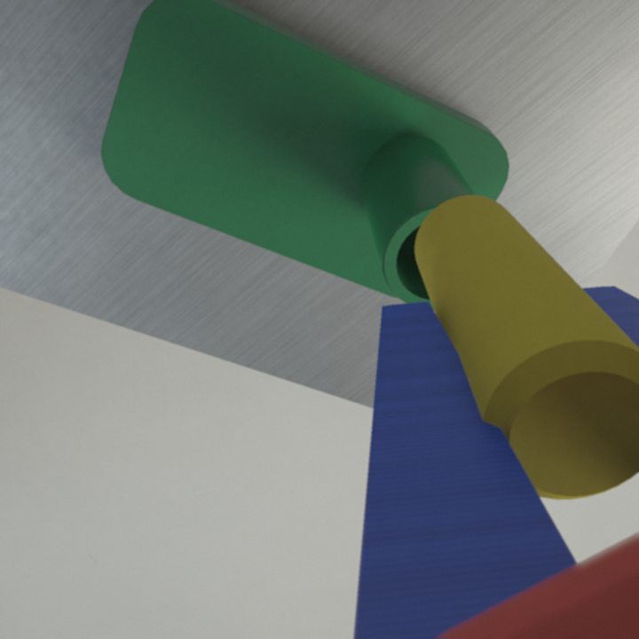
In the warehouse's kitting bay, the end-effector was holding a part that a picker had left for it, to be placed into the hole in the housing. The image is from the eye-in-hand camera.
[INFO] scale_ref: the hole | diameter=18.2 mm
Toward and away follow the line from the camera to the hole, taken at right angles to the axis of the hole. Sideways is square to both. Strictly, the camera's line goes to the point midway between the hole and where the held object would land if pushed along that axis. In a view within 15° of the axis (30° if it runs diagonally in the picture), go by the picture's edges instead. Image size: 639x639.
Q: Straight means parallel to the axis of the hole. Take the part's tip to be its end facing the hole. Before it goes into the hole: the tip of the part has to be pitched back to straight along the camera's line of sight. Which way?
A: Toward the lens

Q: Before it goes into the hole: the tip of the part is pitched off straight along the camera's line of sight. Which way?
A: Away from the lens

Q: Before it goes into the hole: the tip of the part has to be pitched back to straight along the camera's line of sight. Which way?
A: Toward the lens

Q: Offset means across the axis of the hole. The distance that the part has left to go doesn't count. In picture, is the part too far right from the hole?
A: Yes

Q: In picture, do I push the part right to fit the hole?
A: No

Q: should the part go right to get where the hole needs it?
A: no

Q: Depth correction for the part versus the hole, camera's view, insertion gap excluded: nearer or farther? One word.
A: farther

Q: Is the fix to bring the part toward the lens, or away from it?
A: Away from the lens, 10 mm.
